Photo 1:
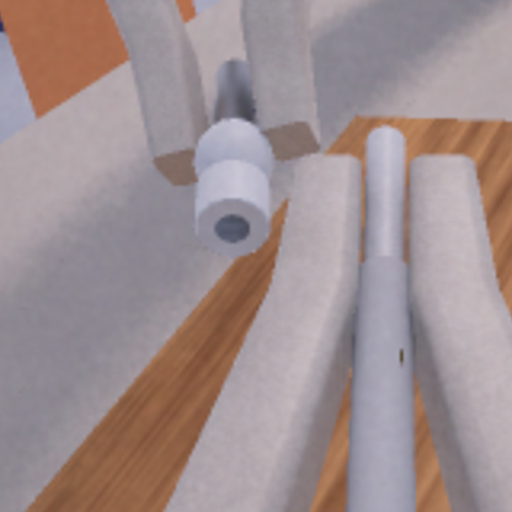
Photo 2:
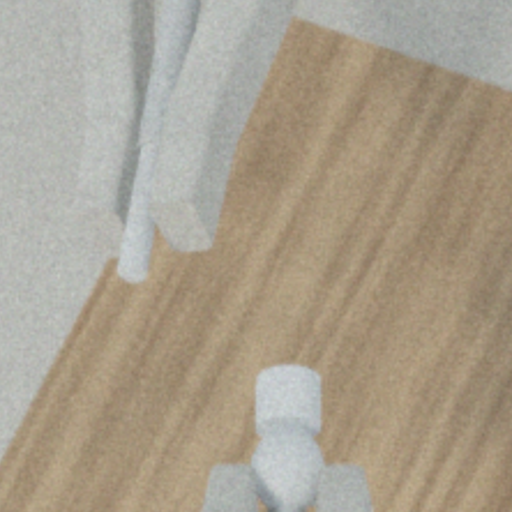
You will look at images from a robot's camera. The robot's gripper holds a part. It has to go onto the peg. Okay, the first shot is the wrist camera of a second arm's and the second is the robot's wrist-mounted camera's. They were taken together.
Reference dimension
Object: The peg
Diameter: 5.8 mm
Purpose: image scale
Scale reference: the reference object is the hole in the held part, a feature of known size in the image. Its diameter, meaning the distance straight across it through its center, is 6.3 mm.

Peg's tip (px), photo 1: [385, 141]
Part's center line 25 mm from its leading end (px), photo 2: [287, 491]
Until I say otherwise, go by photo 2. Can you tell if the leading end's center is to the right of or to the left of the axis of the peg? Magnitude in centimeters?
Right, 3.50 cm
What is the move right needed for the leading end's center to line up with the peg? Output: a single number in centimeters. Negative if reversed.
-3.50
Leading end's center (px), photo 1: [232, 229]
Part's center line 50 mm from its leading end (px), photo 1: [235, 78]
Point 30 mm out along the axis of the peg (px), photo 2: [105, 410]
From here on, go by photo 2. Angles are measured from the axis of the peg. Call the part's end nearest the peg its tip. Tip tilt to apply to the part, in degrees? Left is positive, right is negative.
-5.7°
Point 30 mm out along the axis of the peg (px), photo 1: [387, 34]
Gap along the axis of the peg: 0.98 cm
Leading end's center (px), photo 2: [288, 378]
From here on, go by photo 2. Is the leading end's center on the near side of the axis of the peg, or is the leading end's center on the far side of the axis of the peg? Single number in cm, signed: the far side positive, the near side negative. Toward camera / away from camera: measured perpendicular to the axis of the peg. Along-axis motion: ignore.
+1.50
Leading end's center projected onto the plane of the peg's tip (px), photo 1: [226, 267]
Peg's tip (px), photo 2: [131, 273]
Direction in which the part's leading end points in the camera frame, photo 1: [0.00, 0.63, -0.77]
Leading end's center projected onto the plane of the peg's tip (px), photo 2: [293, 337]
